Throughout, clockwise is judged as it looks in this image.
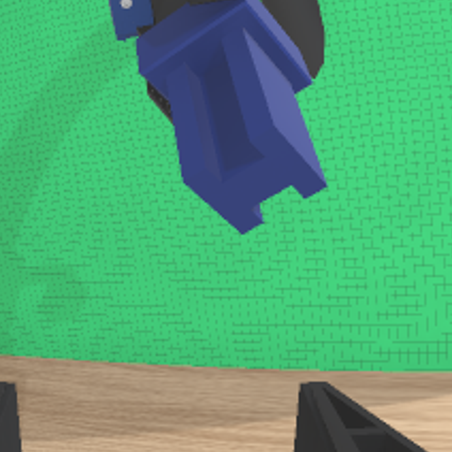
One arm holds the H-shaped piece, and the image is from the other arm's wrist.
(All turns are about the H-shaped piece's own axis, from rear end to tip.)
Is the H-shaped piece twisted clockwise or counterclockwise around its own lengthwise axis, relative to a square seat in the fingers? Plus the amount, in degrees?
31° counterclockwise

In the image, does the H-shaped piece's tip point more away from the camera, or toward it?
Toward
